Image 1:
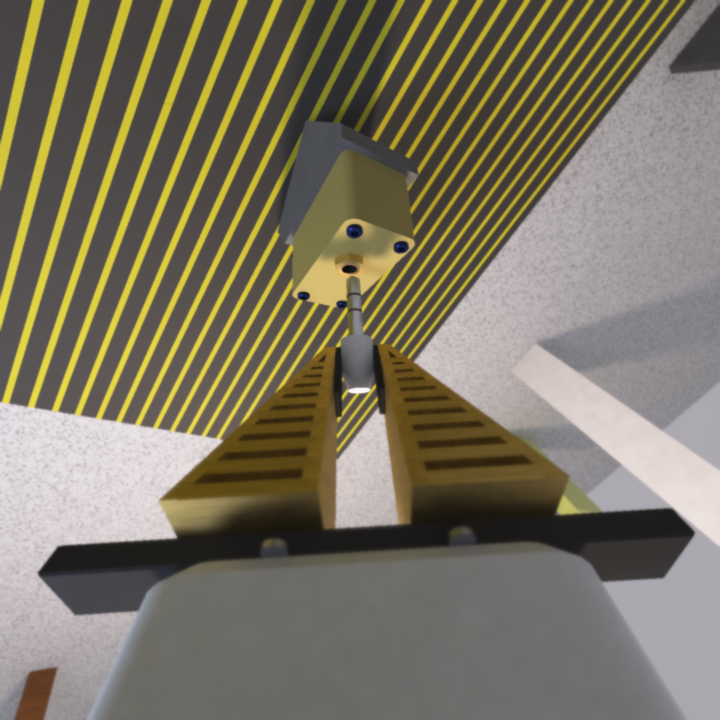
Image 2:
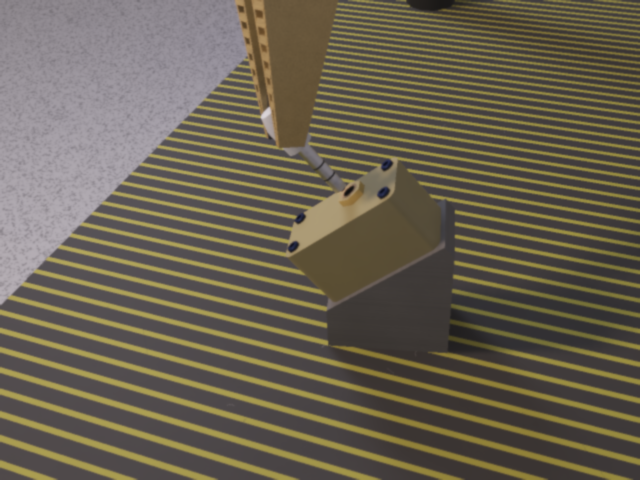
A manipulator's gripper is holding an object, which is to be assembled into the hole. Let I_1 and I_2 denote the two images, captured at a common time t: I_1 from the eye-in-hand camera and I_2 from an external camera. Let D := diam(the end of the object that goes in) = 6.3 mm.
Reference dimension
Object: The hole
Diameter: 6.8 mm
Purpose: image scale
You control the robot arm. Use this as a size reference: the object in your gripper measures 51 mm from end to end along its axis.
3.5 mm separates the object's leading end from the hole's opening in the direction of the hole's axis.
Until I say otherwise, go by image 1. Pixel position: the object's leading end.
(352, 278)
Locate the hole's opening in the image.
(349, 269)
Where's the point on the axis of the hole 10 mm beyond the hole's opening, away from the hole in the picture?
(350, 289)
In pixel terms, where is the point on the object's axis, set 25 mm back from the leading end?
(355, 329)
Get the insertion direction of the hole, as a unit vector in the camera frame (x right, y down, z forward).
[-0.06, -0.94, 0.32]
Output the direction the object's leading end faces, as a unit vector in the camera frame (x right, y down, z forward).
[-0.06, -0.94, 0.32]
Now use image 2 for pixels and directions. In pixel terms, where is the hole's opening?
(348, 190)
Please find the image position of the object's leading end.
(341, 189)
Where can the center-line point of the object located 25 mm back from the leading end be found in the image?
(307, 152)
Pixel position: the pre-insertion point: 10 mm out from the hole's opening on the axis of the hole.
(335, 176)
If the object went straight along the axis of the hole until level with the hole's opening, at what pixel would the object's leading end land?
(346, 194)
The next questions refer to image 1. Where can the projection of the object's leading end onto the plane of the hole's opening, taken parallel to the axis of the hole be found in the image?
(352, 271)
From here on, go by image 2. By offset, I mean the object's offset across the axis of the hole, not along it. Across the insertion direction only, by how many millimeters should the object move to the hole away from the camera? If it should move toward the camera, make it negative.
+1.5 mm
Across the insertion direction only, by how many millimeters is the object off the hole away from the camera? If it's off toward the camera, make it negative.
-1.5 mm
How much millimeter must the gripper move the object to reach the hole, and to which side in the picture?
2.0 mm to the right
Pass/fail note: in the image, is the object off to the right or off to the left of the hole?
Off to the left
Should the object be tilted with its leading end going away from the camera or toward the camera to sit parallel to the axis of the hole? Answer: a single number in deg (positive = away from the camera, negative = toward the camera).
0.0
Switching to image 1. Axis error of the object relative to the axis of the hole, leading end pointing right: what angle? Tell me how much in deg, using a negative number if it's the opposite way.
0.0
